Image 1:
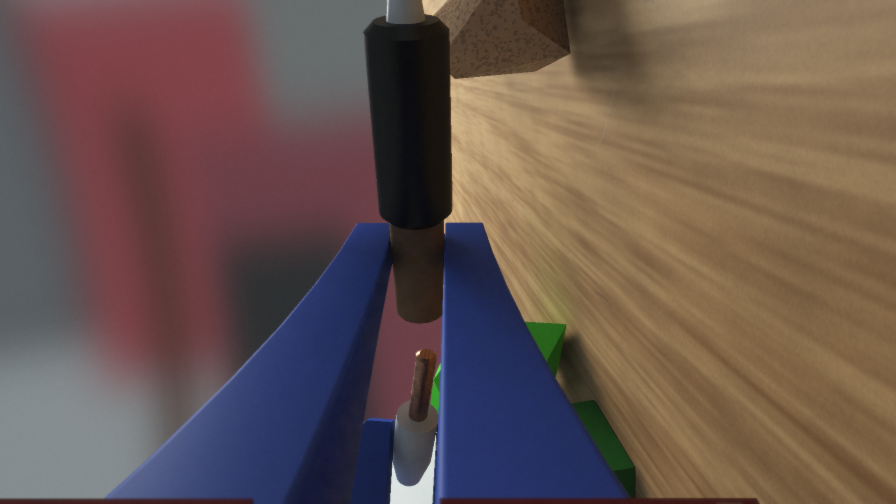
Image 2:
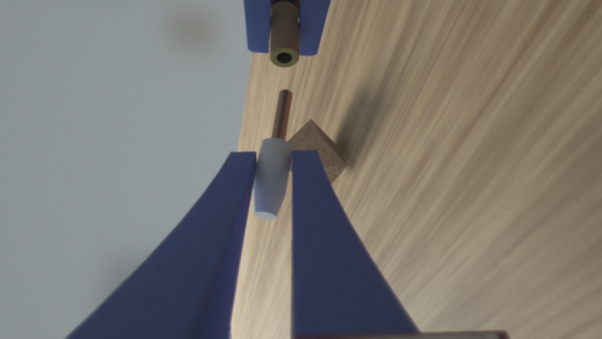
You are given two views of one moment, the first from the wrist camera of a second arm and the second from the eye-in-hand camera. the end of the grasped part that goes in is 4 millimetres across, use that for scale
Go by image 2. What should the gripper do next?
Swing the grasped part's back end 9 degrees right and 2 degrees toward the camera, pivoting on its tip. Move the grasped part 1.3 mm toward the camera. Then guide it straight in.
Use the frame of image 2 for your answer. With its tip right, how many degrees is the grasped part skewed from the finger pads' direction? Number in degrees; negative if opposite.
9
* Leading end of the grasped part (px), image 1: (426, 354)
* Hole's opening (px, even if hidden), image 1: (421, 308)
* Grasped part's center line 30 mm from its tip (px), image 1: (412, 452)
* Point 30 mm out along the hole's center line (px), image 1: (427, 425)
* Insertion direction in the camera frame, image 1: [-0.02, -0.85, -0.53]
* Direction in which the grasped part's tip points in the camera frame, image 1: [0.13, -0.82, -0.56]
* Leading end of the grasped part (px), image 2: (286, 92)
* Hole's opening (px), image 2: (284, 57)
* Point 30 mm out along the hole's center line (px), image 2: (285, 143)
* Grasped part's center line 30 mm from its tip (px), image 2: (270, 186)
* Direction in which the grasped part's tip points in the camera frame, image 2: [0.13, -0.90, 0.42]
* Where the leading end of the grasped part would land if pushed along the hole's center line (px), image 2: (285, 60)
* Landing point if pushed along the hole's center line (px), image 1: (424, 304)
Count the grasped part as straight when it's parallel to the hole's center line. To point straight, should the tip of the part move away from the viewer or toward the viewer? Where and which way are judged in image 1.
away
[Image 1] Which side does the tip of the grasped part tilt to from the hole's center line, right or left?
Right
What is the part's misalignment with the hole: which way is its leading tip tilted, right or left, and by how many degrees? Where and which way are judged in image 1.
Right, 8 degrees
